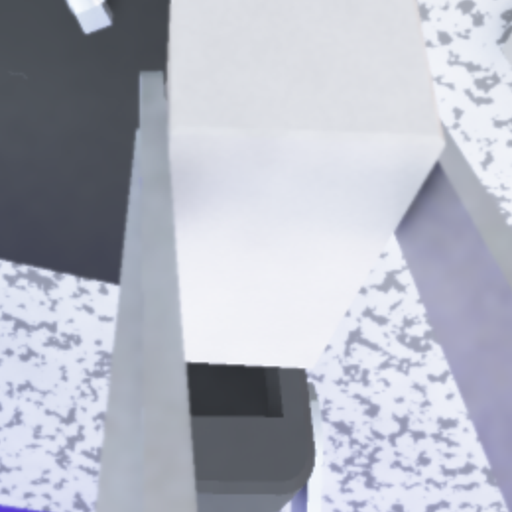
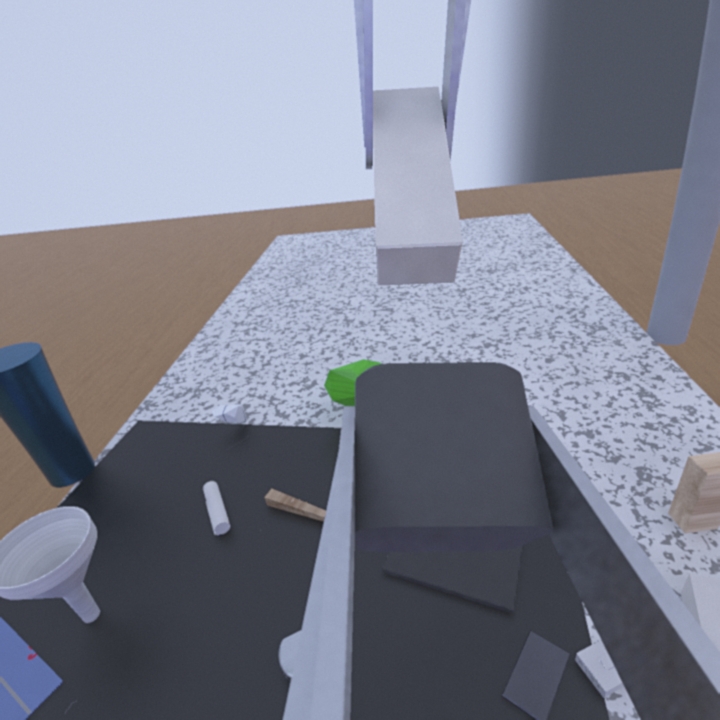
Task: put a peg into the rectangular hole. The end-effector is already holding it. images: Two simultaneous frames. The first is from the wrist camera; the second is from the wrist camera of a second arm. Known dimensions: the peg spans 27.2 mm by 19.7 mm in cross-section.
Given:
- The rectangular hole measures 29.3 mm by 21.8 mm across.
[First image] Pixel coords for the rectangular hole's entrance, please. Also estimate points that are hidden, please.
[212, 363]
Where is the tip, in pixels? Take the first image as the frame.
[231, 307]
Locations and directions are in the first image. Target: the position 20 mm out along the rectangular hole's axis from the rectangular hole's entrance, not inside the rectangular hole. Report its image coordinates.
[219, 337]
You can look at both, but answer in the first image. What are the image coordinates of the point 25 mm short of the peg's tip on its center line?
[244, 258]
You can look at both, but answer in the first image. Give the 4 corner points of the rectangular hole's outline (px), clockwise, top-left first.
[147, 313], [273, 313], [283, 417], [149, 415]
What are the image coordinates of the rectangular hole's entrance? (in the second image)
[427, 402]
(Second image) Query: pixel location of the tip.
[417, 266]
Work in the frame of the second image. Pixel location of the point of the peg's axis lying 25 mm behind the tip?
[413, 213]
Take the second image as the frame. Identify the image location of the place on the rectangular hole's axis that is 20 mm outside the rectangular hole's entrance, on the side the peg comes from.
[422, 342]
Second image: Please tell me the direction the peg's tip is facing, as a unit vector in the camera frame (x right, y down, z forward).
[0.00, 0.87, -0.49]
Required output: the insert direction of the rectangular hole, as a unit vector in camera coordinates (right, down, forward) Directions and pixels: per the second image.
[0.00, 0.87, -0.49]
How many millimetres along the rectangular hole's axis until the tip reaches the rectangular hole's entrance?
48 mm
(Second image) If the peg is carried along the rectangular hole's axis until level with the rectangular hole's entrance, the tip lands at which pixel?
[428, 398]
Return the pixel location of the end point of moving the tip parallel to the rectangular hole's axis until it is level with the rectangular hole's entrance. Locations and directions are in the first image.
[214, 374]
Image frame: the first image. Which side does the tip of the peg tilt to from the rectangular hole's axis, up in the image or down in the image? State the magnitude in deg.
0°
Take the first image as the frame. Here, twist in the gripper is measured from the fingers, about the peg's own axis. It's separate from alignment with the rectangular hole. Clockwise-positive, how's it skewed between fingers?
+3°
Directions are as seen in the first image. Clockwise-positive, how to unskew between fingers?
-3°
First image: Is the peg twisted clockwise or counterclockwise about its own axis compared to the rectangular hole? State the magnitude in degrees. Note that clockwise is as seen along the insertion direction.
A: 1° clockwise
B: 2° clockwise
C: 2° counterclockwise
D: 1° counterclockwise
B
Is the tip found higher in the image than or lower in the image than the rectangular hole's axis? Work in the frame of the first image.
Lower
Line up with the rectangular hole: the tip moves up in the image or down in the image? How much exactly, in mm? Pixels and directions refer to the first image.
2 mm up
